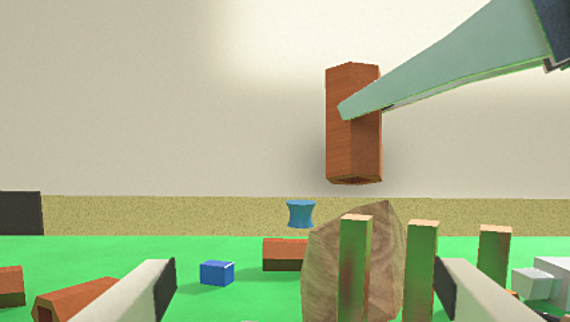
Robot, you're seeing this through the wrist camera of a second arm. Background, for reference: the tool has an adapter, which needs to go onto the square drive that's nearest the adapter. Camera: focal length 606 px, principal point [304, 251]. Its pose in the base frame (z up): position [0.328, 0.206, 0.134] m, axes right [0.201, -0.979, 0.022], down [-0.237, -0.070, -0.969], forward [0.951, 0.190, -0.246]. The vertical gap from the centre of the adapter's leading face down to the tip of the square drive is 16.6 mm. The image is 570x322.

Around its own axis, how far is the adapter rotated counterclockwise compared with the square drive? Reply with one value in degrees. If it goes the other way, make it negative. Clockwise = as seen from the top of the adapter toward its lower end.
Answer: -24.3
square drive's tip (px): [356, 217]
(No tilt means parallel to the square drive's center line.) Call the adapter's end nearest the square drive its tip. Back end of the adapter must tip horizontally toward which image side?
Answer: Right
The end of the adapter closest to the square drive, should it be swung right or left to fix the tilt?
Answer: It should be swung left.
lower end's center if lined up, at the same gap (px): [358, 180]
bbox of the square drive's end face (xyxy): [339, 213, 373, 220]
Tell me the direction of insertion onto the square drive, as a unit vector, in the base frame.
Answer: [0.00, 0.00, -1.00]
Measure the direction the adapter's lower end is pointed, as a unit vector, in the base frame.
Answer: [-0.30, -0.09, -0.95]
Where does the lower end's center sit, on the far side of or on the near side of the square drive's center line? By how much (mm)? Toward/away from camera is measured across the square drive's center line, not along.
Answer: Can't tell exactly from this view: probably between 4.0 mm to the near side and 9.0 mm to the far side. A closer look or another angle would help.
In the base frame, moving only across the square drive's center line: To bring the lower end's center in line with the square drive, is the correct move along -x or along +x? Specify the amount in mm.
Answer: Unclear from this view: somewhere between 8.0 mm -x and 4.0 mm +x. A closer look or another angle would help.
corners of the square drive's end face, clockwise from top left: [339, 218], [346, 213], [373, 215], [367, 220]
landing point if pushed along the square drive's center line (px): [353, 216]
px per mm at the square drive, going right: 2.2
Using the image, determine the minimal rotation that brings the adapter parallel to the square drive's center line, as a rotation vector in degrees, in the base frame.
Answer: [5, -18, 0]
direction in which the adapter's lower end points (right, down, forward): [0.00, 1.00, -0.07]
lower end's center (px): [354, 180]
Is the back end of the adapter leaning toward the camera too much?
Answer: No
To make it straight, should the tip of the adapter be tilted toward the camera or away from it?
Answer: The tip should be tilted 18.0° away from the camera.
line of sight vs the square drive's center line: 79.1°
